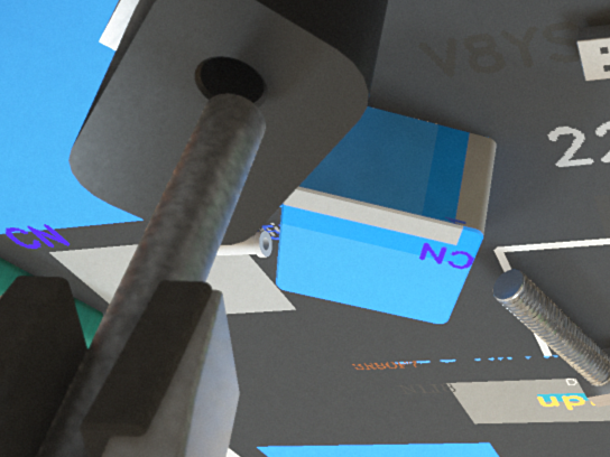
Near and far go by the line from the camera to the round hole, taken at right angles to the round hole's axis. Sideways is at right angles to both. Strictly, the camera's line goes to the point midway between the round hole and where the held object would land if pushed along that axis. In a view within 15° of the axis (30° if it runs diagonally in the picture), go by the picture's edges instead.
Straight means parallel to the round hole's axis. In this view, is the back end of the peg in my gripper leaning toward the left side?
Yes

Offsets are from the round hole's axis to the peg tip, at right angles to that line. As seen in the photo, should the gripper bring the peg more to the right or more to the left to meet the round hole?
It should bring it more to the left.

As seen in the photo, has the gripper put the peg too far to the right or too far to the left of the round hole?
It has put it too far to the right.

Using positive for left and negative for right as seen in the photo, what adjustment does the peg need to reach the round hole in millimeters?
+2 mm

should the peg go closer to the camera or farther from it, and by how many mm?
closer to the camera, 3 mm

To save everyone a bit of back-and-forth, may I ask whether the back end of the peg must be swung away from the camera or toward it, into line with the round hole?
Away

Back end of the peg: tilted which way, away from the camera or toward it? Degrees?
Toward the camera, 7°

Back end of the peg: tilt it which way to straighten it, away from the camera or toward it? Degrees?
Away from the camera, 7°
